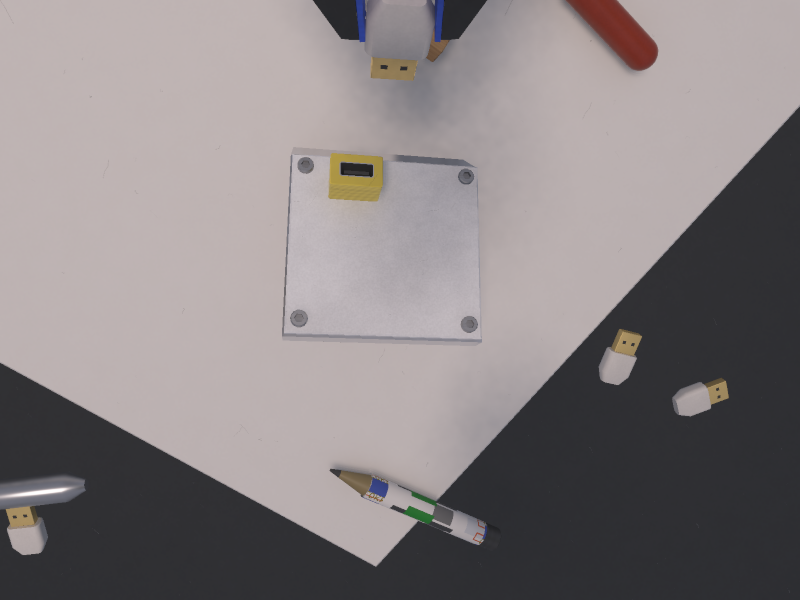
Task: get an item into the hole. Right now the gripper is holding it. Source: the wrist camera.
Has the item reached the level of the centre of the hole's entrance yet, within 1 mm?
no
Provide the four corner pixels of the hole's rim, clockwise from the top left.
(340, 162), (373, 164), (372, 177), (340, 174)
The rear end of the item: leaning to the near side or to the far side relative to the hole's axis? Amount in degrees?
near side, 1 degree
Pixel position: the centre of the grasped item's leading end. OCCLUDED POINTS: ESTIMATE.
(392, 72)
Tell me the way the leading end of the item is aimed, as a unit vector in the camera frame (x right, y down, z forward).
[-0.10, 0.23, 0.97]
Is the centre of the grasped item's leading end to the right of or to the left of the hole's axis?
right
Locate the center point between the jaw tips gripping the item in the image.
(400, 27)
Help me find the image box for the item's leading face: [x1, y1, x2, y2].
[370, 64, 413, 81]
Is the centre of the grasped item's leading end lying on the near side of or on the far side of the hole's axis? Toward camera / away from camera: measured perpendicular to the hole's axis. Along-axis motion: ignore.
near side
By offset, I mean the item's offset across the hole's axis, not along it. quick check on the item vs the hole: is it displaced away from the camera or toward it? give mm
toward the camera, 3.1 mm
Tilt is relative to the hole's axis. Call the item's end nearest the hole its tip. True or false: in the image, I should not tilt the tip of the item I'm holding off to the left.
False
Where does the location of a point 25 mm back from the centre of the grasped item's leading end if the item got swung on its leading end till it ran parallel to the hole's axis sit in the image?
(406, 11)
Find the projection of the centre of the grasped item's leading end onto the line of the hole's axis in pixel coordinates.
(377, 58)
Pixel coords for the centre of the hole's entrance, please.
(356, 169)
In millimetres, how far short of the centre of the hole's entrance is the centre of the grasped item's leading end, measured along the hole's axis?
71.5 mm
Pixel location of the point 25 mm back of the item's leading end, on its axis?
(401, 11)
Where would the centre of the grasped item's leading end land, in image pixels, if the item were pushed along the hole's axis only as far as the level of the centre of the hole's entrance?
(366, 179)
